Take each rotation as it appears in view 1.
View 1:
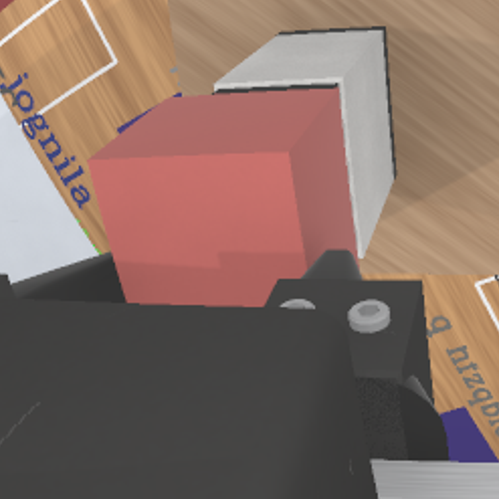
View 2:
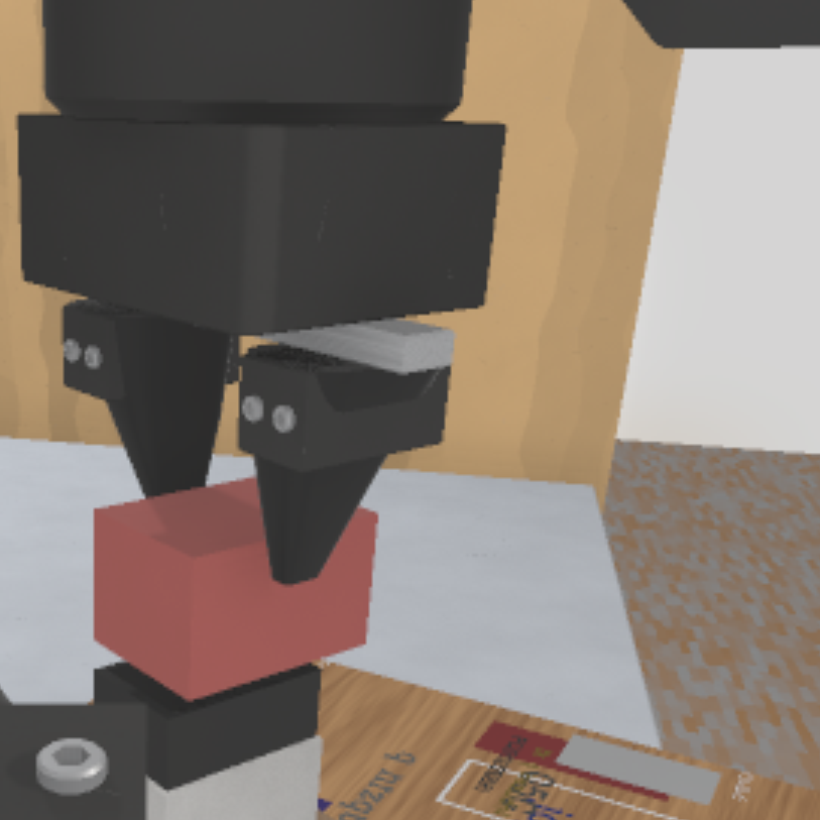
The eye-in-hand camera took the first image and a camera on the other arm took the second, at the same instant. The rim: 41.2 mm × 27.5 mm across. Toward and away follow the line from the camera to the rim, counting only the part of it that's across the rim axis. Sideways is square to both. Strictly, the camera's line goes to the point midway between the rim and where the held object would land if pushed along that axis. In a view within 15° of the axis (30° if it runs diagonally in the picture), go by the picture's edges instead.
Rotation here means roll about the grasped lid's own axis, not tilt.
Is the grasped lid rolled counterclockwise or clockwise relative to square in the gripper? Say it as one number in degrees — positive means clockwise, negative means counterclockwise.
0
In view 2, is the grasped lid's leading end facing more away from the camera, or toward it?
away
